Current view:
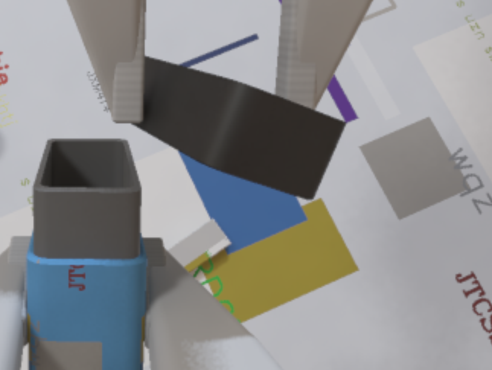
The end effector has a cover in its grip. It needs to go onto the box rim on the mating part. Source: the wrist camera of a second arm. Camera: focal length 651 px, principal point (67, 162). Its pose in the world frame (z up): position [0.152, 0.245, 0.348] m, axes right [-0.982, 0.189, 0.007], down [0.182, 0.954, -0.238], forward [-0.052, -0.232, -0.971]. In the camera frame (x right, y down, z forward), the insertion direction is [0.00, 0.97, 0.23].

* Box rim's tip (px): (87, 160)
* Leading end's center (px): (195, 149)
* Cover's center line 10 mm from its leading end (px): (215, 99)
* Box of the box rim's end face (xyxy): [31, 138, 143, 192]
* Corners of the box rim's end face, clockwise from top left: (48, 138), (127, 138), (143, 192), (31, 191)
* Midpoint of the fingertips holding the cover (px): (209, 120)
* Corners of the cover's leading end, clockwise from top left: (103, 108), (188, 137), (323, 205), (207, 167)
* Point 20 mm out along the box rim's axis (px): (88, 63)
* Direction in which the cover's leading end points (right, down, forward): [-0.34, 0.93, 0.16]
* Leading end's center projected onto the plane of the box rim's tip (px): (194, 174)
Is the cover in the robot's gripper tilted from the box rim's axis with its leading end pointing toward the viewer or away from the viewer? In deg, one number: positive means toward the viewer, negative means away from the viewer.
+6.0
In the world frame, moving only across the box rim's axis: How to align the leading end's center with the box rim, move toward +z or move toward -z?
-z
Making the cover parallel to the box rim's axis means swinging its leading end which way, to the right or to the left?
Right
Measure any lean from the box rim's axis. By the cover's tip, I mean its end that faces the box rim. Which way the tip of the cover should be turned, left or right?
It should be turned to the right.
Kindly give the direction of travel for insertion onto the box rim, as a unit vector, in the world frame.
[0.17, 0.87, -0.46]
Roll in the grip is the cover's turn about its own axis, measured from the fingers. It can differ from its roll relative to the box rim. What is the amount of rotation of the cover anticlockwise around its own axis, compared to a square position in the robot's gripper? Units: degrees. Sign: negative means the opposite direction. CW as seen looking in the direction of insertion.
+17.6
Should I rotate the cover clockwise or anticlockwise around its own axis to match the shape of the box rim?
Clockwise
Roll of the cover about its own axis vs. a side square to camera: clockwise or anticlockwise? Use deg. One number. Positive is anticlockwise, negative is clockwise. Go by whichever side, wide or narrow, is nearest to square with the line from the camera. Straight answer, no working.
+29.1
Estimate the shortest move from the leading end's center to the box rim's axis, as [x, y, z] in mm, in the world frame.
[18.7, -8.7, -9.9]
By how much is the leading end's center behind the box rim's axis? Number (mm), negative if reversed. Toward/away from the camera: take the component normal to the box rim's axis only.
-9
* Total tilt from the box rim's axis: 20.1°
